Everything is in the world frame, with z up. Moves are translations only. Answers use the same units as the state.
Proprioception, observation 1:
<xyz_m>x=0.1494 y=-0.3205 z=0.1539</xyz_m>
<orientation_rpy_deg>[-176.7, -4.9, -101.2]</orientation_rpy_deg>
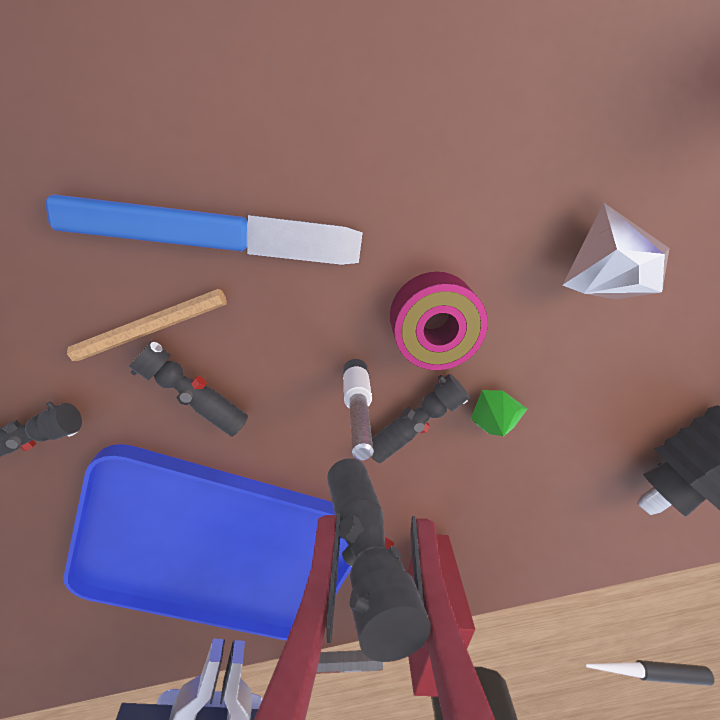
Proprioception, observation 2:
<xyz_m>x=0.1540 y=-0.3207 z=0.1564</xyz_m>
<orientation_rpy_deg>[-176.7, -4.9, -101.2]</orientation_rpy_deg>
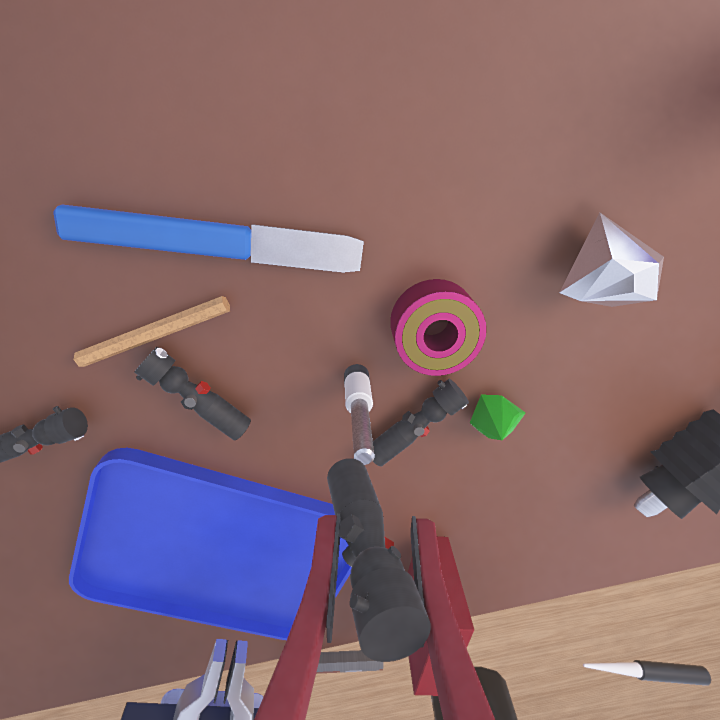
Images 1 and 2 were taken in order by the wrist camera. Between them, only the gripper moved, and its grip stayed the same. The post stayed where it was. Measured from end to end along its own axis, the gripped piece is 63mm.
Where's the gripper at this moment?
x=0.1540 y=-0.3207 z=0.1564

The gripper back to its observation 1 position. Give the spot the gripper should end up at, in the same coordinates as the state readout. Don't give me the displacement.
x=0.1494 y=-0.3205 z=0.1539

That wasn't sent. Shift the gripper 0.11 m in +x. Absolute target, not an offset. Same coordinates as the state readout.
x=0.2640 y=-0.3207 z=0.1564

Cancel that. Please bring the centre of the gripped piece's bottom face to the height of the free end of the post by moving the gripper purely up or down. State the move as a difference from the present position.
x=0.0000 y=0.0000 z=-0.0196
